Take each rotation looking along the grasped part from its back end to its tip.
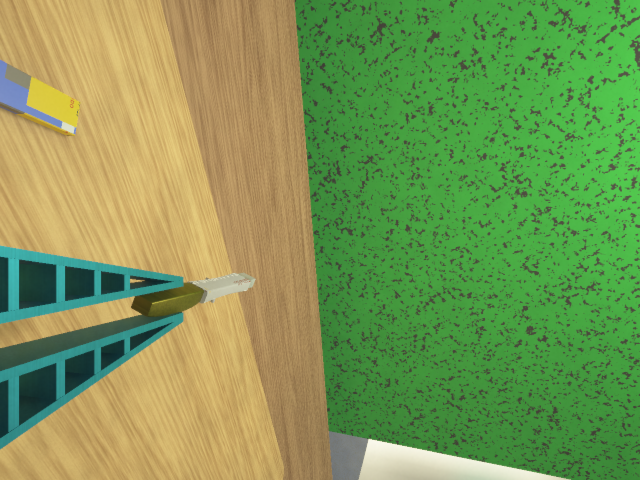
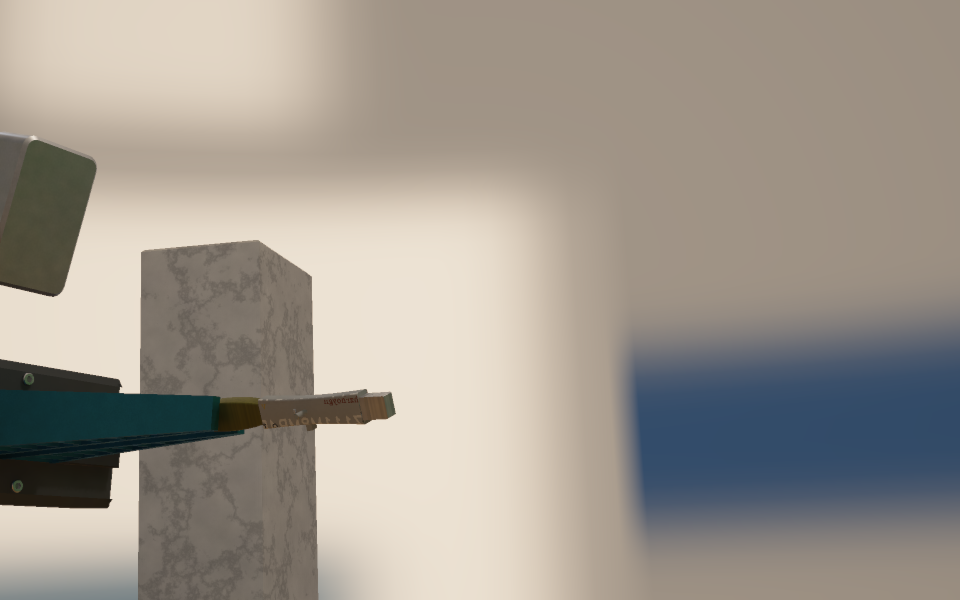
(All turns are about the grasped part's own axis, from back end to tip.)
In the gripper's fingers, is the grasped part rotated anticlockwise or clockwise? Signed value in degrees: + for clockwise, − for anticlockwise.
+24.0

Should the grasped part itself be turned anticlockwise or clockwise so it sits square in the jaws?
Anticlockwise
